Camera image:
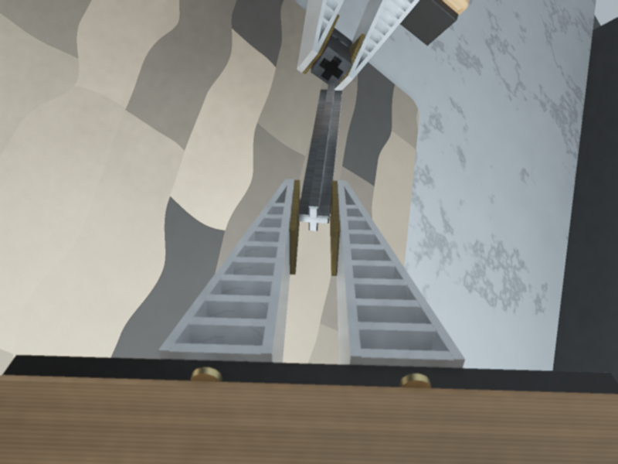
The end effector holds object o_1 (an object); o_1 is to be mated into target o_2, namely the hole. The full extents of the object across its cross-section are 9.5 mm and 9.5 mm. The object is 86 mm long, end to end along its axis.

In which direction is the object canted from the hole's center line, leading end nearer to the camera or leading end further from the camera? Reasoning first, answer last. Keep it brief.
Leading end at (331, 92)
50 mm back along its center line: (322, 154)
If it were straight, that would be at (333, 137)
The difference has a component of 17.2 px further from the camera
At about 2.65 px/mm, that's 17.2 / 2.65 = 6.5 mm
Its back end leans asin(6.5 / 50) = 7° that way, so its leading end points nearer to the camera
Answer: Nearer
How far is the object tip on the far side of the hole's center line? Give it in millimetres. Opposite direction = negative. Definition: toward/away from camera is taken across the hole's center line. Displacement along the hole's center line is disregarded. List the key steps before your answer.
Leading end at (331, 92), hole at (331, 68)
Gap along the axis ≈ 10.5 mm
Pushed straight in, it lands at (331, 85)
Its miss has a component of 16.5 px further from the camera
Scale that way ≈ 2.25 px/mm
Offset = 16.5 / 2.25 = 7.3 mm
Answer: 7.3
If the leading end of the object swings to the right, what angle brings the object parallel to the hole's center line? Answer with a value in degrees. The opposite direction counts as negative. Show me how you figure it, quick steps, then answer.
Leading end at (331, 92)
50 mm back along its center line: (322, 154)
If it were straight, that would be at (333, 137)
The difference has a component of 12.2 px to the left
At about 2.85 px/mm, that's 12.2 / 2.85 = 4.3 mm
Its back end leans asin(4.3 / 50) = 5° that way, so its leading end points to the right
Answer: -5
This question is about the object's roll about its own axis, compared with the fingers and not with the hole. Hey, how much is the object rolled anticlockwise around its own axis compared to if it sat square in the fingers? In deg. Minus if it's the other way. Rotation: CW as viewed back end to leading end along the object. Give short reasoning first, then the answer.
Across its leading end, its midline runs from (321, 91) to (341, 92)
Square in the fingers, that would run from (321, 91) to (341, 92)
So it's rolled about 0°
Answer: 0
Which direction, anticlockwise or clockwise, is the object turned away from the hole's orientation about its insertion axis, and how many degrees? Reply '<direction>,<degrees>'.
anticlockwise,33
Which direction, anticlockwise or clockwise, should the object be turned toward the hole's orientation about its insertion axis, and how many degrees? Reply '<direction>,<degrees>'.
clockwise,33
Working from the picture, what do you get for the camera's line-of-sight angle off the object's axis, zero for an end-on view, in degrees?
25
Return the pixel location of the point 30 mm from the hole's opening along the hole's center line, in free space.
(332, 89)
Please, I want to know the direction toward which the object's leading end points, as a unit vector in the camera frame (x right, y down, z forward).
[0.10, -0.67, 0.74]
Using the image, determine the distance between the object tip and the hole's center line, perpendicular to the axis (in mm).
7.3
